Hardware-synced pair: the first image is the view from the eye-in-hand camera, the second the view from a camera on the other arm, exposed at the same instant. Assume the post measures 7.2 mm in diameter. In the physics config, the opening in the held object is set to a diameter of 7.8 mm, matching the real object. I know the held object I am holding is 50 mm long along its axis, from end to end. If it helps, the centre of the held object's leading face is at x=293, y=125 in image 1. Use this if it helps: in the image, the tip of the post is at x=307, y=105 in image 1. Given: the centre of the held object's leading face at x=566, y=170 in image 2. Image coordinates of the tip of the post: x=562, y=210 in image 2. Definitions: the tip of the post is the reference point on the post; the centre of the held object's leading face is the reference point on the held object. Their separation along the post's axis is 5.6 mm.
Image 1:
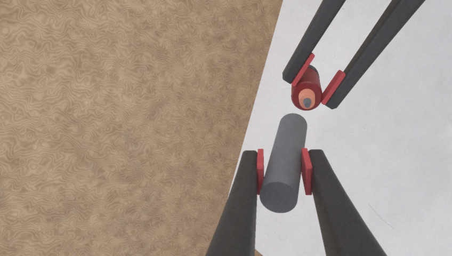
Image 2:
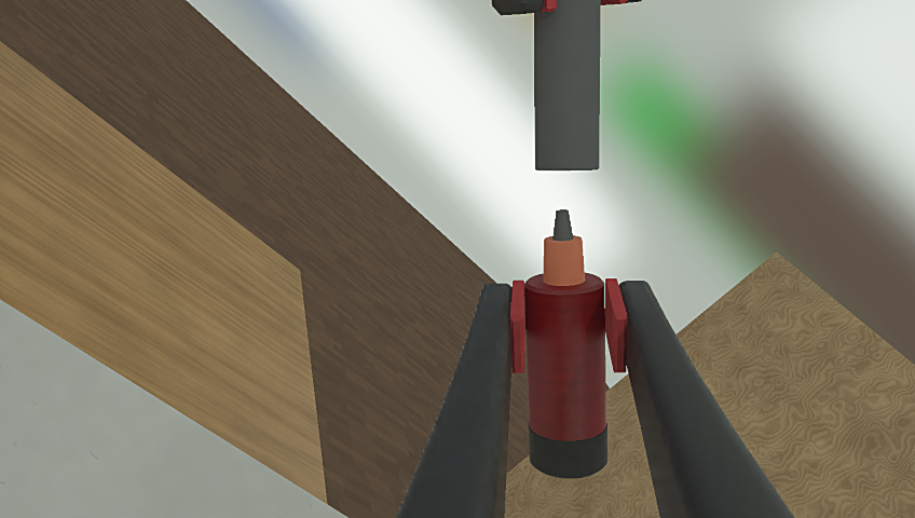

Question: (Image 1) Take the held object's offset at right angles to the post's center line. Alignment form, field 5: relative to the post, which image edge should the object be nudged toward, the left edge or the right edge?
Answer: Right edge
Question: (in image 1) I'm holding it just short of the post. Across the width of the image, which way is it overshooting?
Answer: To the left.
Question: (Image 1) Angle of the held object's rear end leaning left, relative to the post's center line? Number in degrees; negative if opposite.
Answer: 5
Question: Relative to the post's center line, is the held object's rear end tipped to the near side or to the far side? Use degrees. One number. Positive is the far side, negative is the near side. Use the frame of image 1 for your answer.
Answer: 4
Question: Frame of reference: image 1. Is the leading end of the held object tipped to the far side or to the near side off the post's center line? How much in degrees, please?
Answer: near side, 4 deg
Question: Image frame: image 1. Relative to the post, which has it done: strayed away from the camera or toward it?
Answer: away
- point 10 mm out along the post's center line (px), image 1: x=308, y=113
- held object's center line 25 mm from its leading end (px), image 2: x=567, y=24
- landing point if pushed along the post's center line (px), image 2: x=567, y=201
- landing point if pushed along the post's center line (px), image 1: x=293, y=120
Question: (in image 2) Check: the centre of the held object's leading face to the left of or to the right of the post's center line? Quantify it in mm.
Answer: right, 0.9 mm
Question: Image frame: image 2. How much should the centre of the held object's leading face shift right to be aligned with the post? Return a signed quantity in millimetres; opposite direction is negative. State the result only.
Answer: -0.9
